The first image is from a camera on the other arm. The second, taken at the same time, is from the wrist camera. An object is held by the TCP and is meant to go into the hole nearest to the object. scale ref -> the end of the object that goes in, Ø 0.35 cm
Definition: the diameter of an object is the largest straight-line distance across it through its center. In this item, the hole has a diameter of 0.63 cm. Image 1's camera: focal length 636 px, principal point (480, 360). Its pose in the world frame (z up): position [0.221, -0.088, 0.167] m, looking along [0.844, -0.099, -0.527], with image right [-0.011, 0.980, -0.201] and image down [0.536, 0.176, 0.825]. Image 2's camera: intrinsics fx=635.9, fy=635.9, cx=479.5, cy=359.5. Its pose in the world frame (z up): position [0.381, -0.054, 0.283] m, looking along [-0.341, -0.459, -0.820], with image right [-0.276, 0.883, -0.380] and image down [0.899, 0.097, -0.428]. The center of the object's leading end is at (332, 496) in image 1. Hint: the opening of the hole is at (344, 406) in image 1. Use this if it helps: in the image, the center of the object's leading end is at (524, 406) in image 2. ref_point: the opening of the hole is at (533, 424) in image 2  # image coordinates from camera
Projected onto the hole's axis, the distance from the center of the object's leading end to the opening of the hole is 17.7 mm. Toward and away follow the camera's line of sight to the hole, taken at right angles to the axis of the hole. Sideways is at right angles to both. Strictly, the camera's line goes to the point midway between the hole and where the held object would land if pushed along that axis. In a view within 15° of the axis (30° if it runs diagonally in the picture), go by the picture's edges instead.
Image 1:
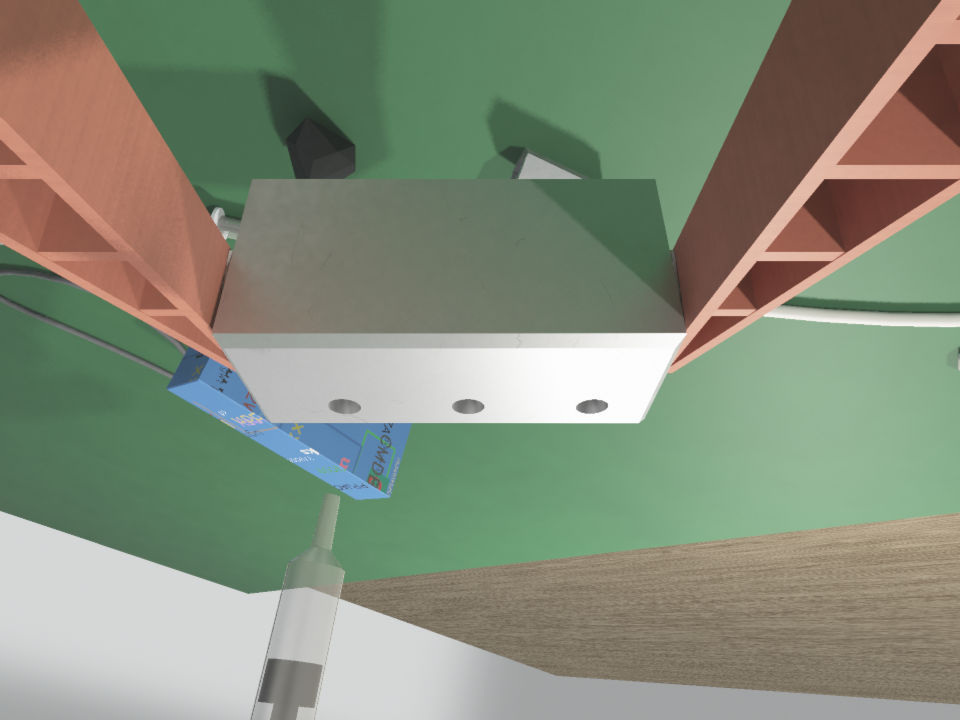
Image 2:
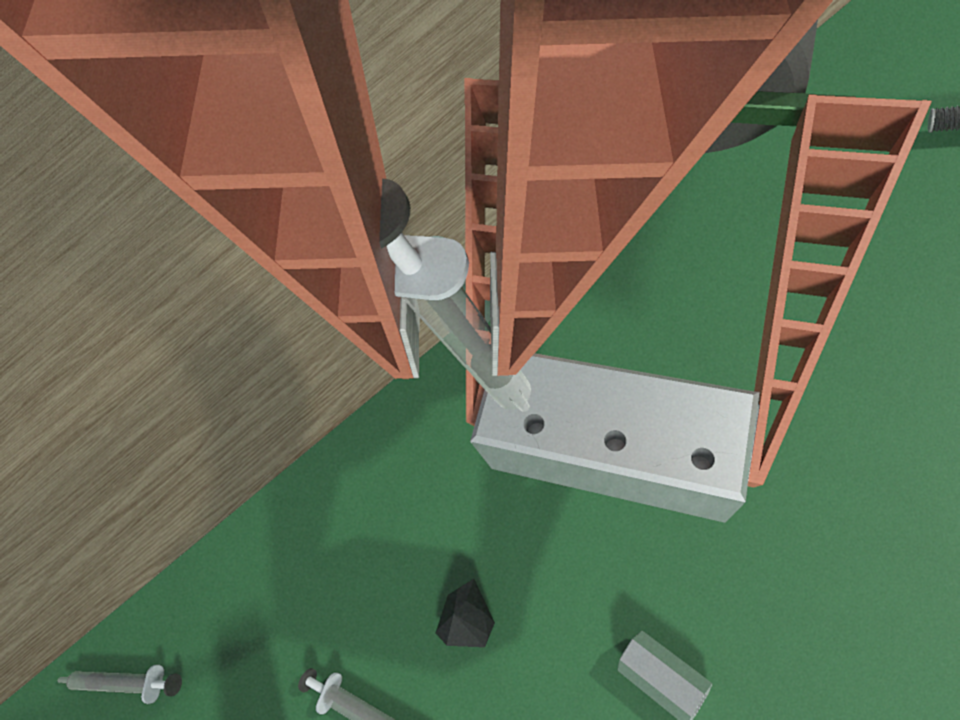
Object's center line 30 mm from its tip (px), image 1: (291, 682)
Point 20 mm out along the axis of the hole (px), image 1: (331, 507)
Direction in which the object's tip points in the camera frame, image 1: [0.10, -0.87, 0.49]
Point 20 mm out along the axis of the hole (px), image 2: (524, 402)
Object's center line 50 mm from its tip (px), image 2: (464, 331)
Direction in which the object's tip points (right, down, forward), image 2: [0.30, 0.37, 0.88]
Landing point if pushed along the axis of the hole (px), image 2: (532, 425)
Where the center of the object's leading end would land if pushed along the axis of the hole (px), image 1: (343, 408)
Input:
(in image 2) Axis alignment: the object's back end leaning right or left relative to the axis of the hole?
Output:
Left
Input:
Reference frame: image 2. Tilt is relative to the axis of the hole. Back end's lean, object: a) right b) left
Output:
b
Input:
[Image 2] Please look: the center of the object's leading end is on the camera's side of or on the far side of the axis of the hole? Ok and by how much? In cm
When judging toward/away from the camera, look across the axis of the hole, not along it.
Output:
Camera's side, 0.03 cm
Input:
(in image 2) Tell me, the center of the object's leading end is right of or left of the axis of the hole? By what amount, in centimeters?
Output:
Left, 0.06 cm
